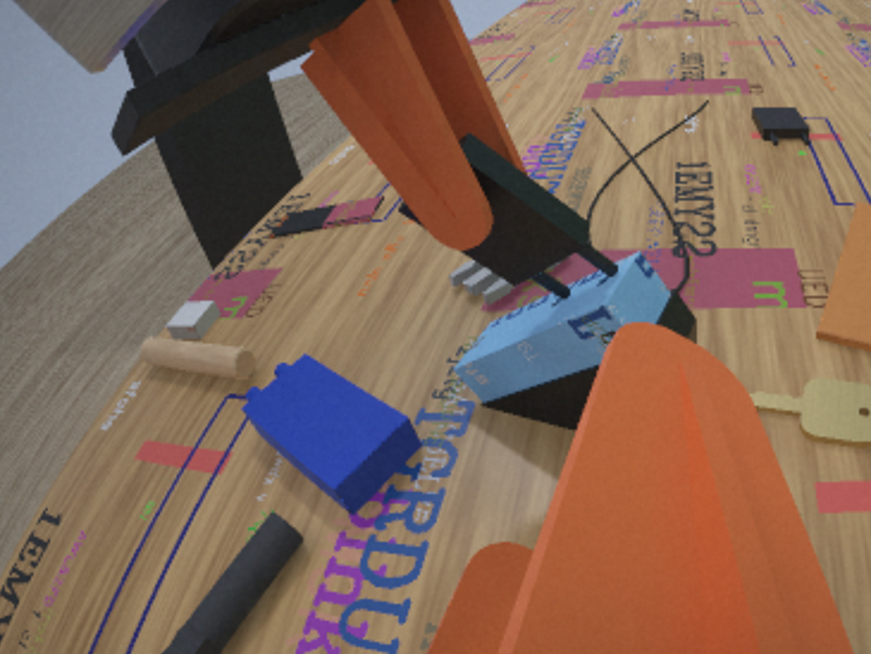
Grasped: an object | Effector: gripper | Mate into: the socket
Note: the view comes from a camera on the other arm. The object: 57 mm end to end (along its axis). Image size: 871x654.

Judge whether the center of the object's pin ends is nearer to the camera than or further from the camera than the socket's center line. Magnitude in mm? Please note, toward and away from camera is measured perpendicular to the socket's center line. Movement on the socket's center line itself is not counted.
Can't tell exactly from this view: somewhere between 7.0 mm nearer and 5.0 mm further. I'd look again from closer, or from another side.
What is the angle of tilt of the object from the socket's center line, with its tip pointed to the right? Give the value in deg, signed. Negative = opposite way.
15
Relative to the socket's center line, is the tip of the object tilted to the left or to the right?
Right
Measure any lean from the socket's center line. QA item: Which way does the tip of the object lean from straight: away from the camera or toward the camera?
The tip leans 15° away from the camera.
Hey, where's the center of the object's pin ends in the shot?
(590, 283)
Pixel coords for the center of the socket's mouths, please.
(579, 291)
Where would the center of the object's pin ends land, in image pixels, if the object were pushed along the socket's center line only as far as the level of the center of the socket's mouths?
(591, 286)
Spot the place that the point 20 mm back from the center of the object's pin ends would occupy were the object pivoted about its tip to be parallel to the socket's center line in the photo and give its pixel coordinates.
(548, 231)
